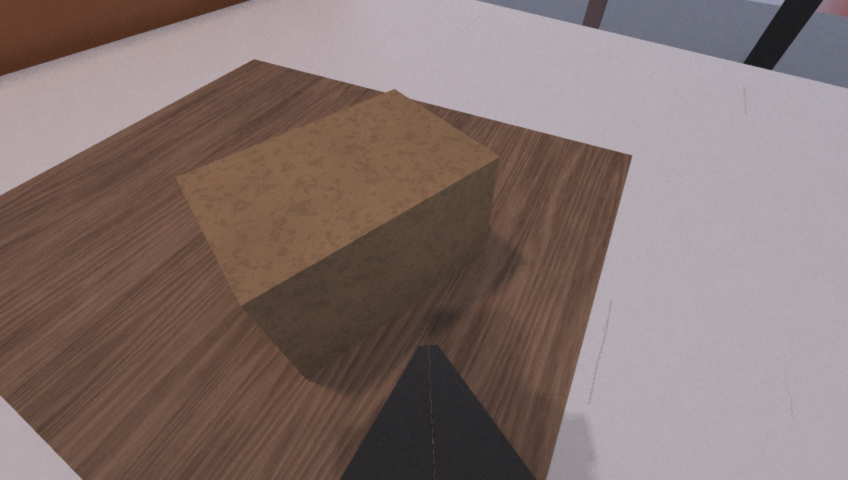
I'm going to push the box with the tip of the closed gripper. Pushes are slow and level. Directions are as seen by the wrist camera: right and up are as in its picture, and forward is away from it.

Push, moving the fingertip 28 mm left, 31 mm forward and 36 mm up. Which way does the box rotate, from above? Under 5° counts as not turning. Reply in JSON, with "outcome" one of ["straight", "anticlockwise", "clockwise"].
{"outcome": "straight"}
